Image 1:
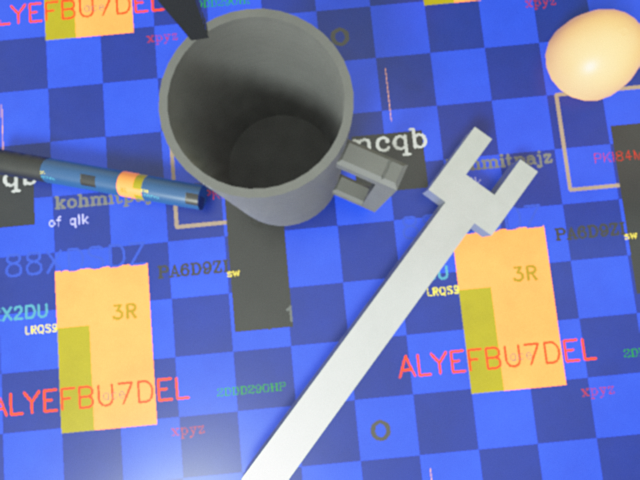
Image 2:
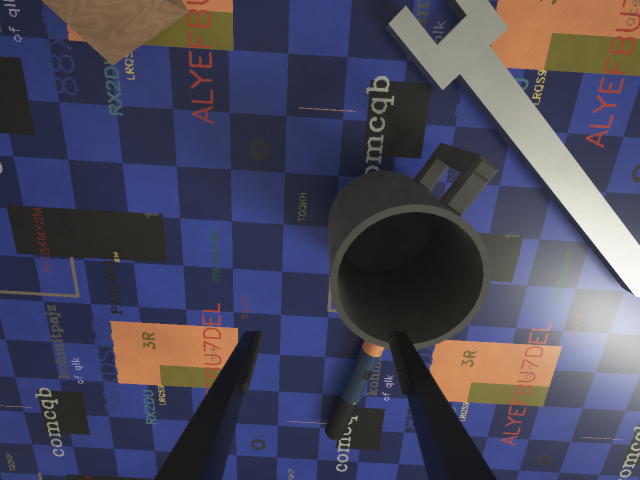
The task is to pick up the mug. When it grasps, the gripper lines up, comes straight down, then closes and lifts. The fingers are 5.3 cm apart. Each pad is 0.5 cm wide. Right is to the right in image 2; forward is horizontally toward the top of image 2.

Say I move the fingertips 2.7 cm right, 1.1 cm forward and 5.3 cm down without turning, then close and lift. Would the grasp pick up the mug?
Yes

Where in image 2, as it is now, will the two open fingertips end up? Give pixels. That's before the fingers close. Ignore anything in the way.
[324, 263] and [423, 263]

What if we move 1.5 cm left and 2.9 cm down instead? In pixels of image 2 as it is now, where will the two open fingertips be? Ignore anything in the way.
[240, 301] and [348, 301]

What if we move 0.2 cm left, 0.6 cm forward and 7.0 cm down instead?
[276, 259] and [366, 259]
